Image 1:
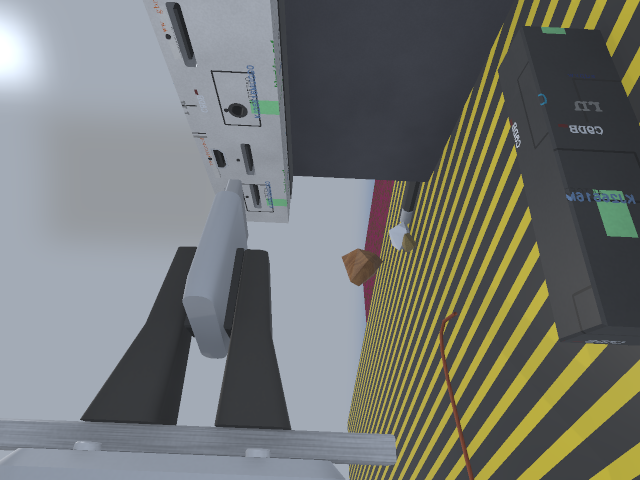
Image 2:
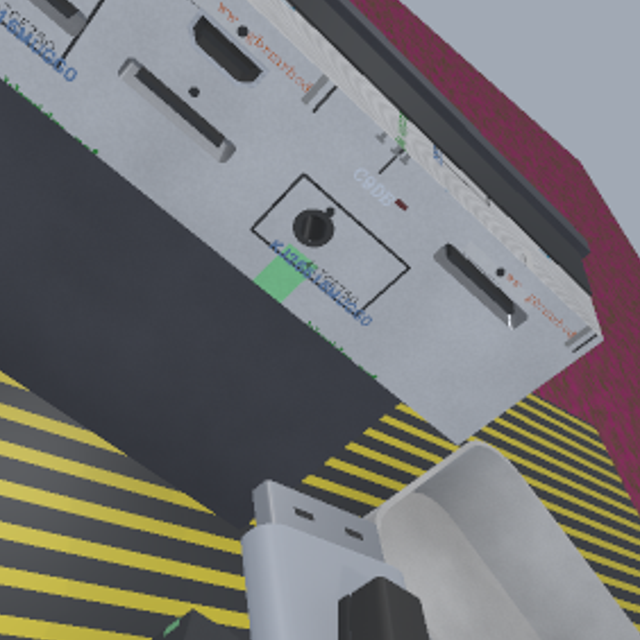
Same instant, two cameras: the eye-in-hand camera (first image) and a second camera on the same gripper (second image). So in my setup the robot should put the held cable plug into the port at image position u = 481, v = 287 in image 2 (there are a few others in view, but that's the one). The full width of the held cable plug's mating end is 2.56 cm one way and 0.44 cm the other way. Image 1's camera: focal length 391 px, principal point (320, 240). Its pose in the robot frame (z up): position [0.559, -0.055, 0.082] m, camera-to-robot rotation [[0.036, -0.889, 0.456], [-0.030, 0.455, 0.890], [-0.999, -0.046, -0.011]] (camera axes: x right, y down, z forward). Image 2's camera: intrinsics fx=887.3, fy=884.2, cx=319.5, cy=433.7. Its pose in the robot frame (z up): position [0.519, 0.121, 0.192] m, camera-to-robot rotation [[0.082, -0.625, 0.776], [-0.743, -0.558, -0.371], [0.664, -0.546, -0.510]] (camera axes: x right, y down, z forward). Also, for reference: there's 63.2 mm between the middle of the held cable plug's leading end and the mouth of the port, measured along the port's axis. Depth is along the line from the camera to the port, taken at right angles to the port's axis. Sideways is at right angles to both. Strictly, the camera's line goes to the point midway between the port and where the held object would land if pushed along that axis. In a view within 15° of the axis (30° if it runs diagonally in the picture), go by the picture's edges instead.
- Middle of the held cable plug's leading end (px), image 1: (238, 209)
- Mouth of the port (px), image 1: (182, 37)
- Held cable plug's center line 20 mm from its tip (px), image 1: (227, 253)
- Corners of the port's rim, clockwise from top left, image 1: (164, 1), (179, 2), (198, 67), (185, 66)
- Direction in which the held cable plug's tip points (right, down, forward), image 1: [0.03, -0.71, 0.70]
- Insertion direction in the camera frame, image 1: [0.04, -0.89, 0.46]
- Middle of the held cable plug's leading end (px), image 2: (316, 508)
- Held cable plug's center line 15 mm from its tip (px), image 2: (330, 585)
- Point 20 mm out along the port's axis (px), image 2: (487, 337)
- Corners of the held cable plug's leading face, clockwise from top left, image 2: (249, 491), (267, 477), (378, 523), (361, 536)
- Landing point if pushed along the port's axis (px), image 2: (340, 314)
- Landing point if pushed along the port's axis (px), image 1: (258, 78)

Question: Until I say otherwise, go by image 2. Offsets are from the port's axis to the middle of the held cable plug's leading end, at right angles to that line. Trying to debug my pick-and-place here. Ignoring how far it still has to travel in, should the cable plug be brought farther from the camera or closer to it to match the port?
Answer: Closer

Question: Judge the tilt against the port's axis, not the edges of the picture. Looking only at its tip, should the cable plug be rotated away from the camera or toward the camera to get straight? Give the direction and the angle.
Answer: Away from the camera, 12.1°

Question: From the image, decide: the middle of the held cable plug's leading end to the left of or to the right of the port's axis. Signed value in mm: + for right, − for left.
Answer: -30.8

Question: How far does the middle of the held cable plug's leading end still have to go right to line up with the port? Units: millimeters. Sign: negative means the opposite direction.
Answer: +30.8

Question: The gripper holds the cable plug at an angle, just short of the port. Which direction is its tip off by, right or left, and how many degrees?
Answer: Left, 12.3 degrees

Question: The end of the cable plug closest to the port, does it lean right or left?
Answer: It leans left.

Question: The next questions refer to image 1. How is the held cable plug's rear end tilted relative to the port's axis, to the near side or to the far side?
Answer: Near side

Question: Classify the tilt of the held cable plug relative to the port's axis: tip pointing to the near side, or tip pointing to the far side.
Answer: Far side
